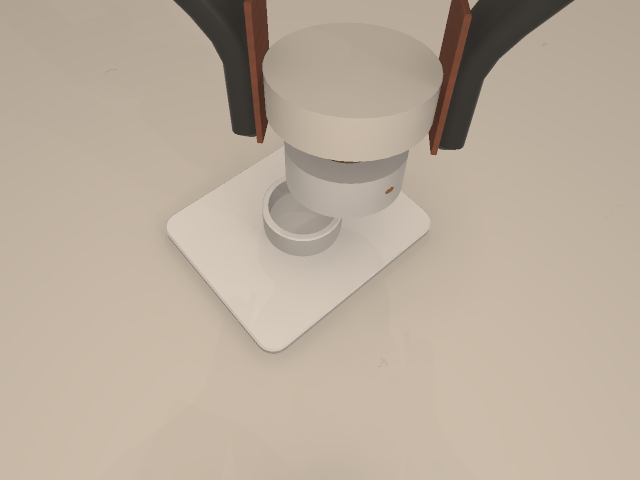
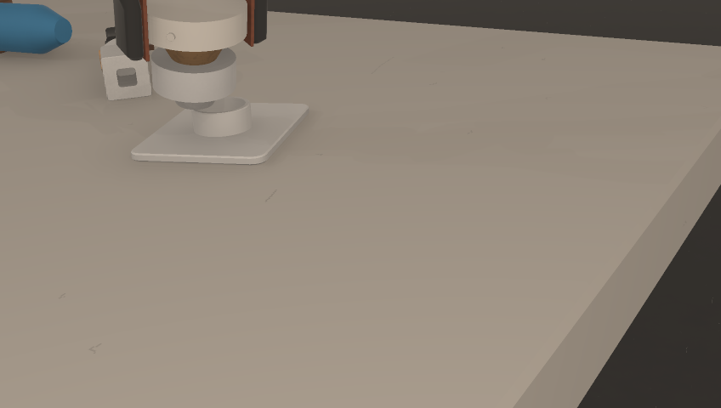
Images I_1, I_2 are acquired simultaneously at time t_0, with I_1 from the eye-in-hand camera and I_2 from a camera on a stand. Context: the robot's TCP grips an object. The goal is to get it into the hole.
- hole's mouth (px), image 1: (302, 204)
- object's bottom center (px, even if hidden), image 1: (342, 194)
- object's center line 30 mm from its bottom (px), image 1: (350, 93)
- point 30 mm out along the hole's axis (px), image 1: (304, 126)
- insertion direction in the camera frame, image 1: [-0.04, 0.49, 0.87]
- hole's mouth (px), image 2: (220, 104)
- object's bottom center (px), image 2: (195, 101)
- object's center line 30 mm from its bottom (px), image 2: (193, 21)
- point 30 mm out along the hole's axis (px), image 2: (210, 23)
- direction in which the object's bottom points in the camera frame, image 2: [-0.07, 0.85, 0.52]
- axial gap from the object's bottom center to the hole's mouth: 3.7 mm
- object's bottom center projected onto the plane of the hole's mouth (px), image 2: (196, 111)
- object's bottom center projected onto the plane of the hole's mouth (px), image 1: (341, 202)
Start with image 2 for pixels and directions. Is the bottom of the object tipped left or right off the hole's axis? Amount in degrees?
left, 5.6°
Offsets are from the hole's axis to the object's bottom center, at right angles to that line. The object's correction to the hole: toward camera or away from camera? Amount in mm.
Away from camera, 5.3 mm.
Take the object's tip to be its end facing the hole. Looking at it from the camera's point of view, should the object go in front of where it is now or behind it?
behind
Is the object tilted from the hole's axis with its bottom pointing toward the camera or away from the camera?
away
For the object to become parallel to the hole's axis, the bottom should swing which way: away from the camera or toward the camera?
toward
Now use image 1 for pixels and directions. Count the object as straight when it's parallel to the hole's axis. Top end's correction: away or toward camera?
toward
